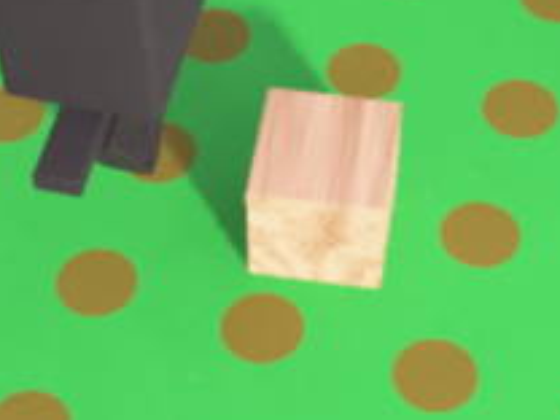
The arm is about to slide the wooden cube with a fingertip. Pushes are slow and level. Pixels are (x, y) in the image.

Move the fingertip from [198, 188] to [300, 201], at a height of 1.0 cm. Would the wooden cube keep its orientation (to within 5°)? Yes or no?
Yes
